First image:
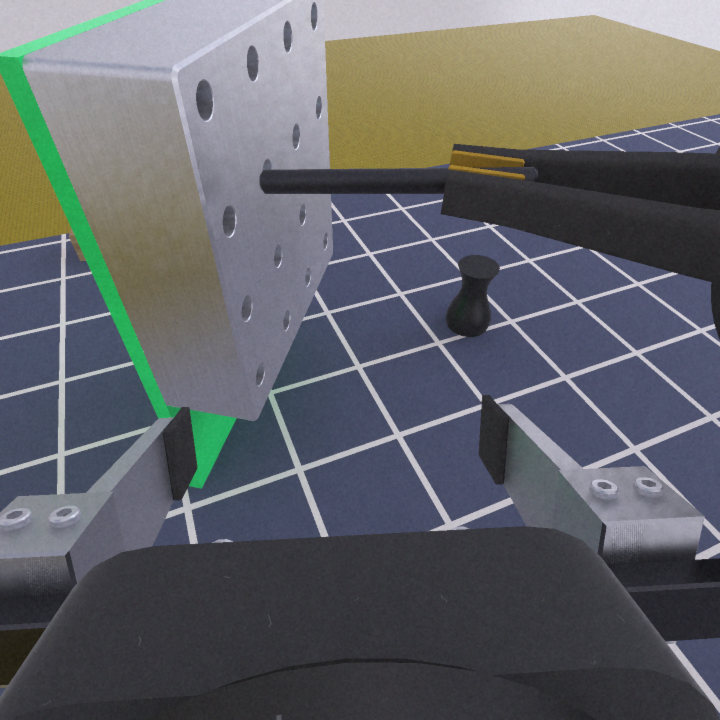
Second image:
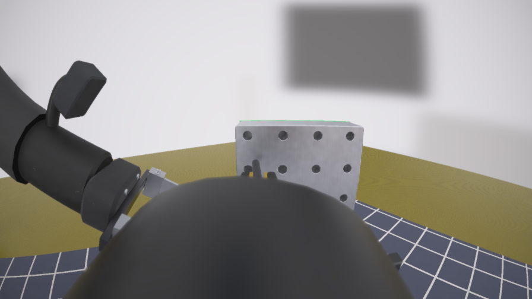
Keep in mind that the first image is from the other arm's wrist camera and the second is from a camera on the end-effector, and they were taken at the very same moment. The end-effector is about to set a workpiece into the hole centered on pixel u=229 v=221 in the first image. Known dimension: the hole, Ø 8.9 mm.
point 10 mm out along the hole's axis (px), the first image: [261, 225]
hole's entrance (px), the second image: [248, 169]
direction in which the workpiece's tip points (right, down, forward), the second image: [-0.07, -0.16, 0.98]
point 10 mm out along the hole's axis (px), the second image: [247, 173]
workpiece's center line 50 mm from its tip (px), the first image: [436, 180]
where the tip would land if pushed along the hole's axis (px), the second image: [256, 160]
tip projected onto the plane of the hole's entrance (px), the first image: [234, 179]
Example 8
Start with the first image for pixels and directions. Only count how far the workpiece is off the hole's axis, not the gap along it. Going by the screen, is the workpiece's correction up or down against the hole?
The correction is down on the screen.
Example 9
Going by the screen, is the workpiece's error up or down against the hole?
The error is up on the screen.
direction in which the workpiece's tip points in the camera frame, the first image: [-0.99, -0.05, 0.15]
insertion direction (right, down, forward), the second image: [0.00, -0.24, 0.97]
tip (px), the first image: [262, 182]
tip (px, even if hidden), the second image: [255, 162]
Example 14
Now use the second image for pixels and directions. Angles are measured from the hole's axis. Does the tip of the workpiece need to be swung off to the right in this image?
Yes.
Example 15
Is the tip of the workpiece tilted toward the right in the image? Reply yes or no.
no
